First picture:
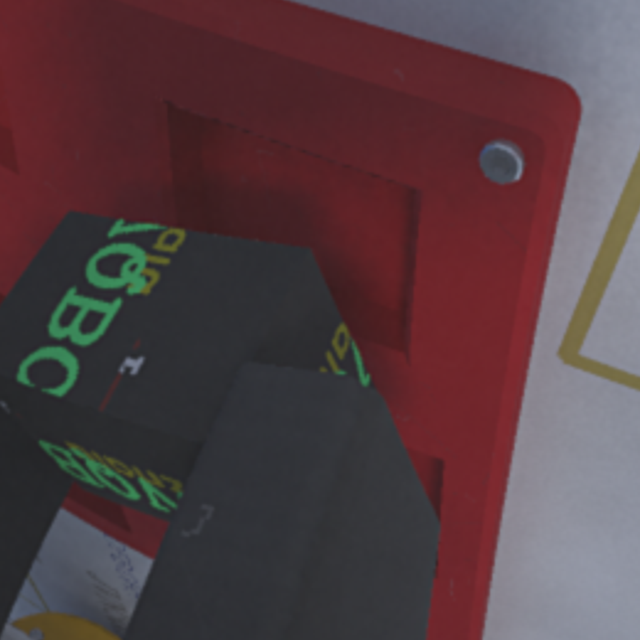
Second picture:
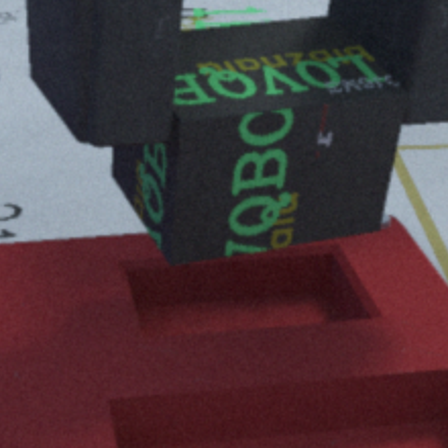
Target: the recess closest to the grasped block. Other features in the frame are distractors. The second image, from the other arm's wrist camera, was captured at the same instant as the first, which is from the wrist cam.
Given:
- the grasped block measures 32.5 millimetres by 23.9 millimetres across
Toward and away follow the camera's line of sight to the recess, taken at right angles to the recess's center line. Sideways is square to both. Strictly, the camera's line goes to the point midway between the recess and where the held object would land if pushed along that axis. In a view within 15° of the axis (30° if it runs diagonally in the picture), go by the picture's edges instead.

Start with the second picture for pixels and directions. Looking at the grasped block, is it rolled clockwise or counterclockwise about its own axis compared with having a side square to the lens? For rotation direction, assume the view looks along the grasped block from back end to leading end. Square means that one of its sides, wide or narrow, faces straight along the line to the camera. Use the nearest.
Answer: Counterclockwise
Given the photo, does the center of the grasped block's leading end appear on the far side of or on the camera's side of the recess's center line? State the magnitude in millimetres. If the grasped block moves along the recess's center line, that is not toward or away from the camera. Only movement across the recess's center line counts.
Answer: Camera's side, 0.3 mm
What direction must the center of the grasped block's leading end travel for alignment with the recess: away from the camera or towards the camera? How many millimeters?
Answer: Away, 0.3 mm
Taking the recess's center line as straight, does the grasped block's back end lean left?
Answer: No
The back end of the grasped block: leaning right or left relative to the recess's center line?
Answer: Right
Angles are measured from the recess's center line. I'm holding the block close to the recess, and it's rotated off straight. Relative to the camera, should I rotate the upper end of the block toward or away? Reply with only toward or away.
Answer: away
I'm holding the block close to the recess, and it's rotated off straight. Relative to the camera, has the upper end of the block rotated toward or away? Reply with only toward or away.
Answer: toward
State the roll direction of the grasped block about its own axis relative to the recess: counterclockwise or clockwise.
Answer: Counterclockwise
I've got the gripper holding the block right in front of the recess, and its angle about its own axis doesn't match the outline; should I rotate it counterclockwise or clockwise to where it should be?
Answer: Rotate it 13.9° clockwise.
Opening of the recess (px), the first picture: x=278, y=238
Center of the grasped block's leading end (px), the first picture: x=219, y=307
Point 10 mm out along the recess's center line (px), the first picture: x=235, y=288
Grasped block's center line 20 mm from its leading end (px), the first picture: x=139, y=462
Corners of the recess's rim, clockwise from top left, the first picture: x=161, y=106, x=411, y=195, x=401, y=359, x=178, y=271
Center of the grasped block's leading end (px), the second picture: x=243, y=204
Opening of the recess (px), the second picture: x=244, y=287
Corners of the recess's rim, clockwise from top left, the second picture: x=124, y=262, x=333, y=246, x=374, y=314, x=143, y=334
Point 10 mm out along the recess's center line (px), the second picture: x=244, y=224
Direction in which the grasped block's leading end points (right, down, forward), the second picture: [-0.08, 0.70, 0.70]
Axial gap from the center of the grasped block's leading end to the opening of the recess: 13.3 mm
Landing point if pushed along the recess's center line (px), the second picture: x=243, y=288
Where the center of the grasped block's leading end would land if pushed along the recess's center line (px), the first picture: x=277, y=240
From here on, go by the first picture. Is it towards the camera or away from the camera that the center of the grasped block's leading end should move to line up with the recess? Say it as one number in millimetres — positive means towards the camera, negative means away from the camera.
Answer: 0.3
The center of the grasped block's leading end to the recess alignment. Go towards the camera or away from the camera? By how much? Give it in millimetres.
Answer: Towards, 0.3 mm
